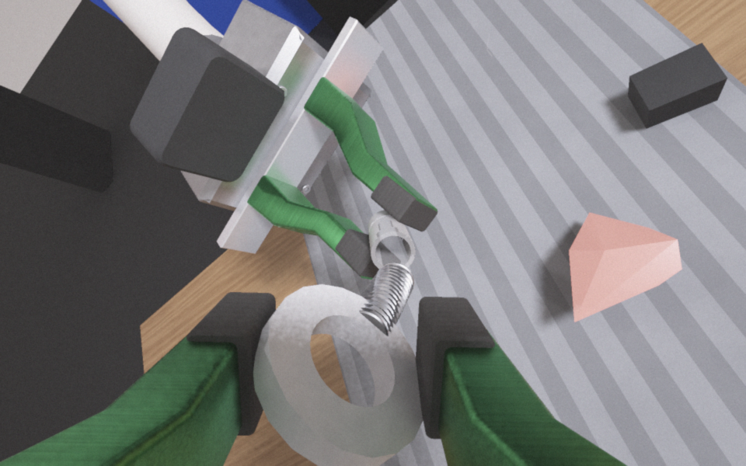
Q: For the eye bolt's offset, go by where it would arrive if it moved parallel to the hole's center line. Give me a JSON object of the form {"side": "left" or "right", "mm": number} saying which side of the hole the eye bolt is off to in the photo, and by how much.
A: {"side": "left", "mm": 1}

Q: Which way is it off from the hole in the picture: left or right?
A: Left

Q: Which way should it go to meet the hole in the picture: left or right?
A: Right

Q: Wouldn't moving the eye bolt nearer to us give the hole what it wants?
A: Yes

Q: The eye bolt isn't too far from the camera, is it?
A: Yes, it is.

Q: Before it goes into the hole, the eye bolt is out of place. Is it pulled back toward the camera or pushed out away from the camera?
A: Pushed out

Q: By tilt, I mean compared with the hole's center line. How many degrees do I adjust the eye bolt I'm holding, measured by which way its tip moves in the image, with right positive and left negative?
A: -21°
